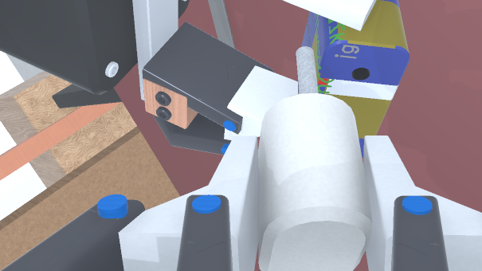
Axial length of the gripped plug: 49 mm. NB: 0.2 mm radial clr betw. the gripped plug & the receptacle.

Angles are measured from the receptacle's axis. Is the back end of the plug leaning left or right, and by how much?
Right, 3.2°
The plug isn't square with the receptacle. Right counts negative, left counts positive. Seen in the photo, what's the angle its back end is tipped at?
-3.2°
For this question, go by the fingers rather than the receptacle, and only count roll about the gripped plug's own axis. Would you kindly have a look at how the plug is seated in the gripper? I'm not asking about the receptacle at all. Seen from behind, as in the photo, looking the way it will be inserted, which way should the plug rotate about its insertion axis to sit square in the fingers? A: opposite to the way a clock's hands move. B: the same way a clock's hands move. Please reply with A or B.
A
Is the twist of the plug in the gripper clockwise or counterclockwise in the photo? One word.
clockwise
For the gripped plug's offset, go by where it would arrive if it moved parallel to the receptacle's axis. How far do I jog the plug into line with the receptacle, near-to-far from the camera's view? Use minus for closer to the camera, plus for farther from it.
+9 mm
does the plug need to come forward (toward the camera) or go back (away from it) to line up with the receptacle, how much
back, 9 mm
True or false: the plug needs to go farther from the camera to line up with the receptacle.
True
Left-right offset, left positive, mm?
14 mm
